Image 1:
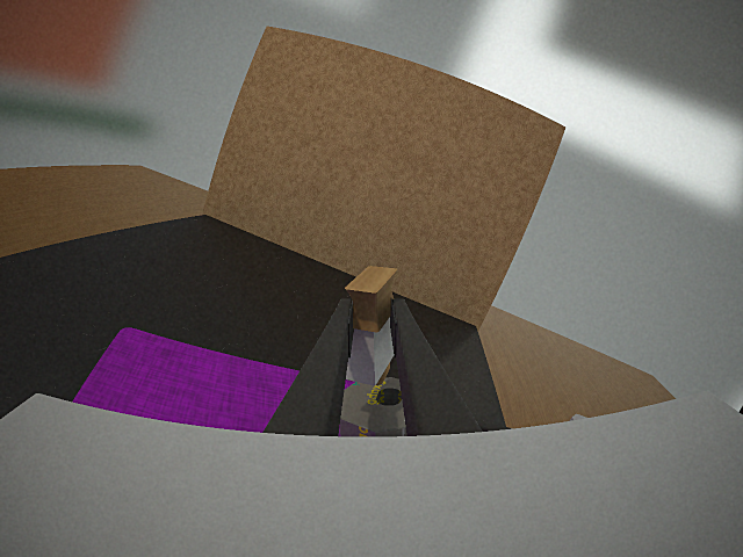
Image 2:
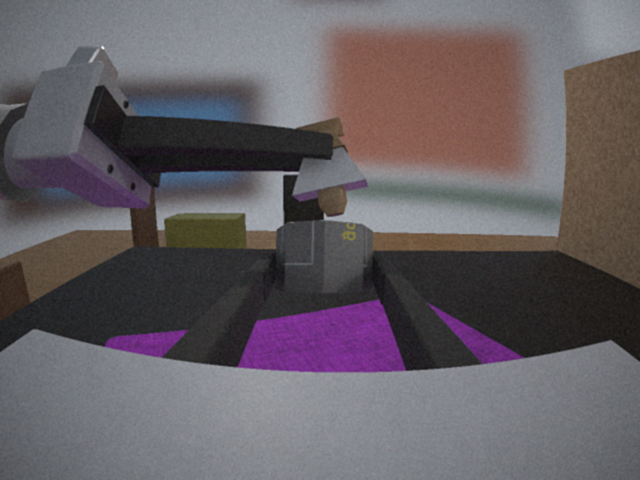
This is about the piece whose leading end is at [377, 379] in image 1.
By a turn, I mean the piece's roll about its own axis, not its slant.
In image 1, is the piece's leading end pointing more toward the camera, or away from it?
Away
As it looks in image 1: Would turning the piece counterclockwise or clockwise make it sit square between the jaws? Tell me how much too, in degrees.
Counterclockwise, 22 degrees
